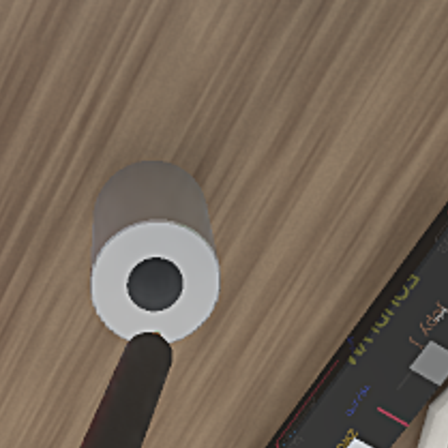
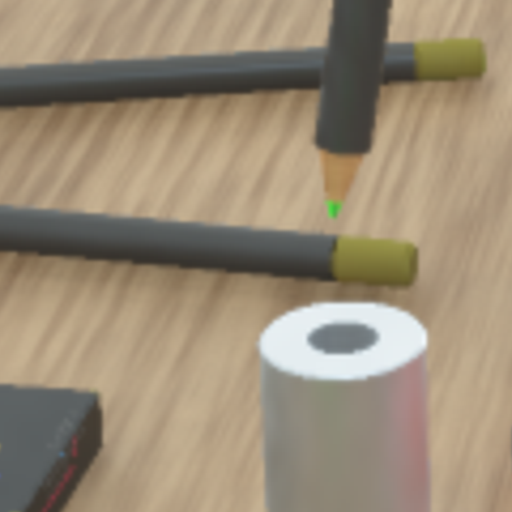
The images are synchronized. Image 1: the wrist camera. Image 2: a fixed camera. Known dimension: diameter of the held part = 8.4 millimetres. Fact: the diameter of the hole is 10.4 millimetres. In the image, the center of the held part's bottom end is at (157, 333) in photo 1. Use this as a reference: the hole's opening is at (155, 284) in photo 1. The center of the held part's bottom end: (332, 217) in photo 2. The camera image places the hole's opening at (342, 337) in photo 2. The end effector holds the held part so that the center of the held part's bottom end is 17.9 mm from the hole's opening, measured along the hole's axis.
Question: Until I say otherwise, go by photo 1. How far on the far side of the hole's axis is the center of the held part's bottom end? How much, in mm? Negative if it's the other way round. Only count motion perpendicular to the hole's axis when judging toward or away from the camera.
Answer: 2.9
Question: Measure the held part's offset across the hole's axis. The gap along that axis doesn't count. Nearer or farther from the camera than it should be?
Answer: farther
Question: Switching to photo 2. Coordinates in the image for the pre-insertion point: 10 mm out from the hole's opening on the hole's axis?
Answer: (340, 275)
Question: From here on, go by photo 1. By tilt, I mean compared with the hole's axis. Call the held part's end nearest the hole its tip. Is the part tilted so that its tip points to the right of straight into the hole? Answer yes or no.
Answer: yes
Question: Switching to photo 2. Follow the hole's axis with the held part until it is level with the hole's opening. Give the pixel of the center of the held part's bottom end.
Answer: (336, 329)
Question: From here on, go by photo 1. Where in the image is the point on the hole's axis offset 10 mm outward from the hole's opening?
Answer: (156, 302)
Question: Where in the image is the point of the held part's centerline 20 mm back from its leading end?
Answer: (140, 375)
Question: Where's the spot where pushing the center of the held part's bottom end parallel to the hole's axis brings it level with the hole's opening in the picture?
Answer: (154, 299)
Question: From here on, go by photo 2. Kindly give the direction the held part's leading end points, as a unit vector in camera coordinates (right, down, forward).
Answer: [-0.16, 0.95, 0.27]
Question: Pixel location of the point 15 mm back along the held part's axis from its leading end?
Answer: (346, 120)
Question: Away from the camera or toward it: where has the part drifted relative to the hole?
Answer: Away from it
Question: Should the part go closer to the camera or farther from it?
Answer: Closer
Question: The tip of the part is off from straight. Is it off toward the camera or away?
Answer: toward
